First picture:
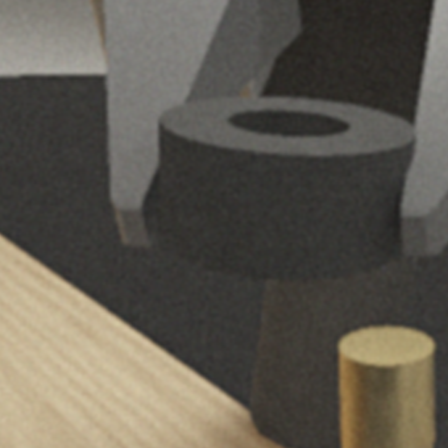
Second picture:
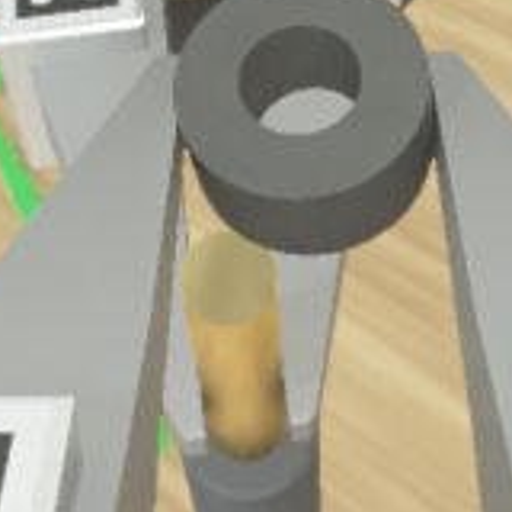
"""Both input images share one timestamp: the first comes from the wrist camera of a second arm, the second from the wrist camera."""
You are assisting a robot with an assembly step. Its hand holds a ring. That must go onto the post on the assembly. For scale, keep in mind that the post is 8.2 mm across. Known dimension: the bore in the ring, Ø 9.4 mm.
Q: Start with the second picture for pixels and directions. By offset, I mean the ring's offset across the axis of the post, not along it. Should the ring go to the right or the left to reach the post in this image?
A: The left
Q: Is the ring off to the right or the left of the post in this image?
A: The right
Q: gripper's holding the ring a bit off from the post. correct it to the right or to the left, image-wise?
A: to the left
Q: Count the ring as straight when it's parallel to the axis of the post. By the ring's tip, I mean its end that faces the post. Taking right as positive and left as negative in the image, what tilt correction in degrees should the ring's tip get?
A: -5.5°
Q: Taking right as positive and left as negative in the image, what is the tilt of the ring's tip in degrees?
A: 5.5°
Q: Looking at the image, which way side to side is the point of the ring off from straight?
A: Right
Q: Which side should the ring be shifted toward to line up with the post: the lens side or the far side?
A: the lens side
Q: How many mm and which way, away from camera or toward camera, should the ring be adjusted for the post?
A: 5.6 mm toward the camera.
